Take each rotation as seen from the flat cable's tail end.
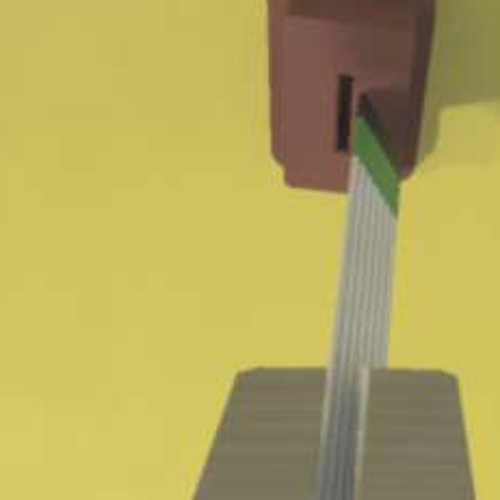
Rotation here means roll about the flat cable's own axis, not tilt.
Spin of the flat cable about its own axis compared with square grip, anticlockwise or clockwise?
anticlockwise
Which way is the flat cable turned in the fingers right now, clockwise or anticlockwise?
anticlockwise
